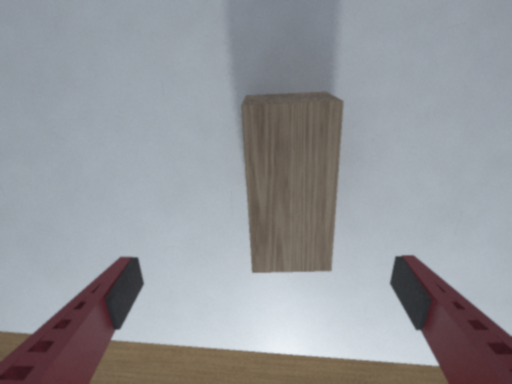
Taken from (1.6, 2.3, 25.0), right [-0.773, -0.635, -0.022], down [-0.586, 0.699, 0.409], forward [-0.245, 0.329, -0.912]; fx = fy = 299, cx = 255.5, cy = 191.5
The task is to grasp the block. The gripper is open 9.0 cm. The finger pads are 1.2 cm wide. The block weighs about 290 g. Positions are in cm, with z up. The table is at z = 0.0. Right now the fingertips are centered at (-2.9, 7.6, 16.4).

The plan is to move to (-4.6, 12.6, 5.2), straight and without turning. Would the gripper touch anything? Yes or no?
Yes

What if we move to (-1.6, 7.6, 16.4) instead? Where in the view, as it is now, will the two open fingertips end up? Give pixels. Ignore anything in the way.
(109, 250) and (366, 249)

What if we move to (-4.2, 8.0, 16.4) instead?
(165, 294) and (406, 293)

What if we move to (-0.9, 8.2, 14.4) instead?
(111, 222) and (329, 220)

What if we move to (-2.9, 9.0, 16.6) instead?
(120, 297) and (364, 297)
